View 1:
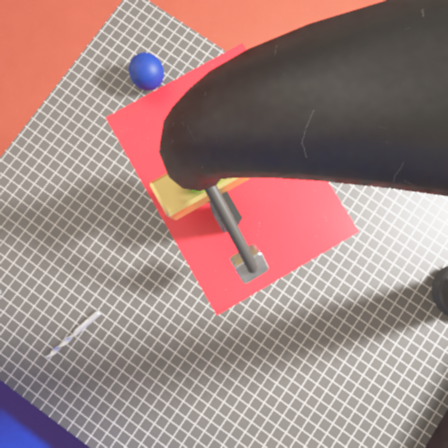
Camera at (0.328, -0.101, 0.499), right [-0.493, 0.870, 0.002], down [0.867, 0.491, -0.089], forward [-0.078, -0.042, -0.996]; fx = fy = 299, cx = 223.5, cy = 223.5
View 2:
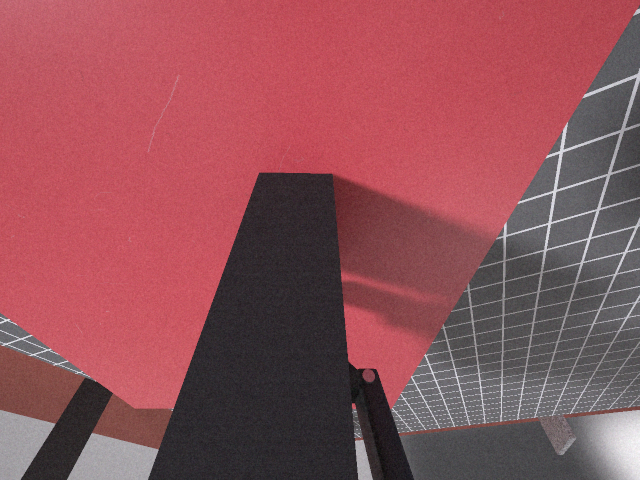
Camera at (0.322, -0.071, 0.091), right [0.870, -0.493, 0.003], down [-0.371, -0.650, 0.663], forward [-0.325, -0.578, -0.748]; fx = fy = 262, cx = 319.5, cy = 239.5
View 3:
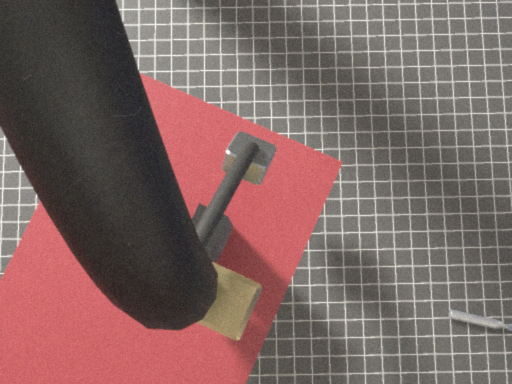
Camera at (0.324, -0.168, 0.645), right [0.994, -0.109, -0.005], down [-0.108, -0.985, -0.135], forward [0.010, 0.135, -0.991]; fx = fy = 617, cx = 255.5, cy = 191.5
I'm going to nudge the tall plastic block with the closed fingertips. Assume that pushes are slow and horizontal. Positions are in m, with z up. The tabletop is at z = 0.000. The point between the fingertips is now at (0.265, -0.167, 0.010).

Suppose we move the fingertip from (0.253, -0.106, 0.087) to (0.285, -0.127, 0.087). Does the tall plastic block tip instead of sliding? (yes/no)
yes
